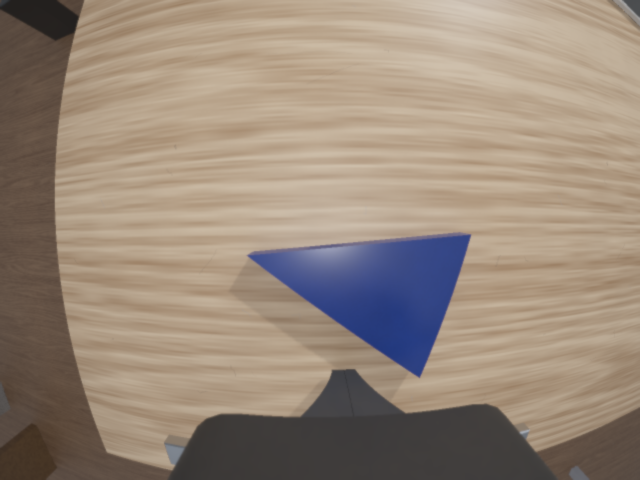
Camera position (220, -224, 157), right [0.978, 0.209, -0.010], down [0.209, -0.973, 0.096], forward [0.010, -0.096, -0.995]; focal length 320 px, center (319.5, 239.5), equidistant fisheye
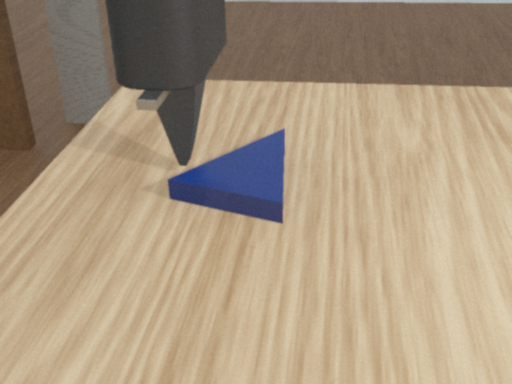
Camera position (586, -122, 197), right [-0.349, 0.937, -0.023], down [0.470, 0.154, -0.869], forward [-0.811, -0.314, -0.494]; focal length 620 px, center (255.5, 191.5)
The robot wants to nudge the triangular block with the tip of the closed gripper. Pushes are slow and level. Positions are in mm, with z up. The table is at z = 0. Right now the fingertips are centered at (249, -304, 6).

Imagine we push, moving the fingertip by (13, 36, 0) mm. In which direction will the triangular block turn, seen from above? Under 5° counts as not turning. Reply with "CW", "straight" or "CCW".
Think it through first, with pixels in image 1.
The push goes from (343, 372) to (385, 315).
In image 1, it goes mostly up.
The center of mass is at (382, 290).
The push's line passes right of the center of mass.
Pushing up, right of the center of mass, turns it counterclockwise.
Answer: CCW
